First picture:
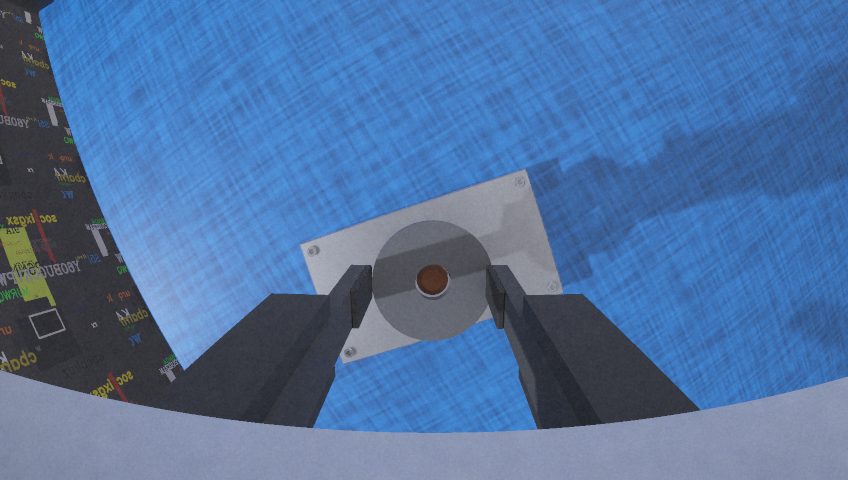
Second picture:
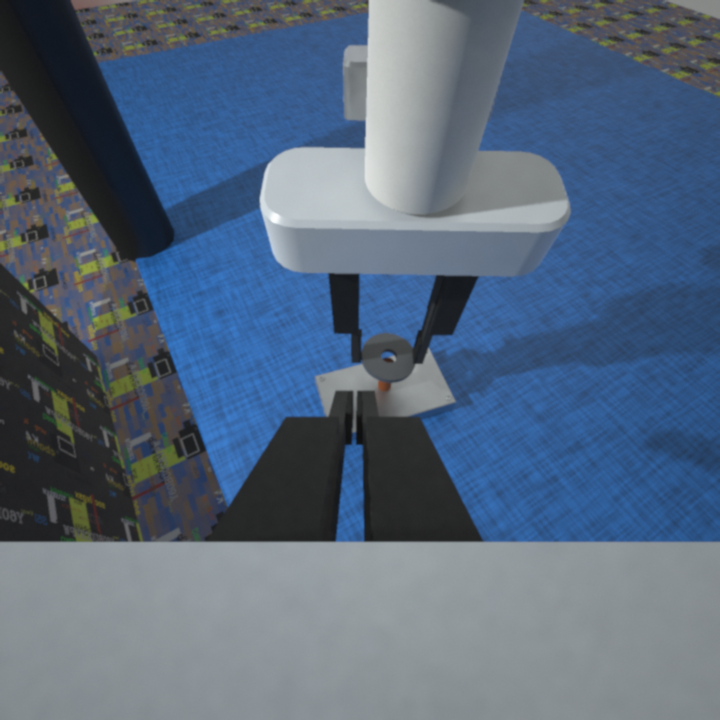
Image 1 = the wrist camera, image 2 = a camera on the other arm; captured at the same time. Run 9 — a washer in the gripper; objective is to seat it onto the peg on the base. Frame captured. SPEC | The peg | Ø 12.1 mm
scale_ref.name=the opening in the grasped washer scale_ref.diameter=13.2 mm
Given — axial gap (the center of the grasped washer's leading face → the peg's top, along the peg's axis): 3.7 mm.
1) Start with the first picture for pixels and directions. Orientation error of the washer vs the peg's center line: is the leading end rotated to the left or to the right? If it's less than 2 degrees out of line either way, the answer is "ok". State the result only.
left
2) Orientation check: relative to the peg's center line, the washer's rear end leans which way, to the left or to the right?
right
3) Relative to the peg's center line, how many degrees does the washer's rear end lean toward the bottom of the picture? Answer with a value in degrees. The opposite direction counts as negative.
1
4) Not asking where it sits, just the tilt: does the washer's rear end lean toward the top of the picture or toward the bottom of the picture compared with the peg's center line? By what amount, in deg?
down, 1 degree
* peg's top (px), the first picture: [432, 280]
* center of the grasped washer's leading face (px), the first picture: [432, 280]
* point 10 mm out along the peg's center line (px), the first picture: [432, 284]
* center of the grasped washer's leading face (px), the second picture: [388, 358]
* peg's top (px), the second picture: [387, 362]
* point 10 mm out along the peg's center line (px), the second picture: [388, 355]
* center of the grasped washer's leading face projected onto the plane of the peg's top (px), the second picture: [387, 361]
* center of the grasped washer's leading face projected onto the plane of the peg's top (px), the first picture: [432, 278]
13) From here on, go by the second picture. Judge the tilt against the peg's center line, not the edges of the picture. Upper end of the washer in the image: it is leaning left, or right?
right
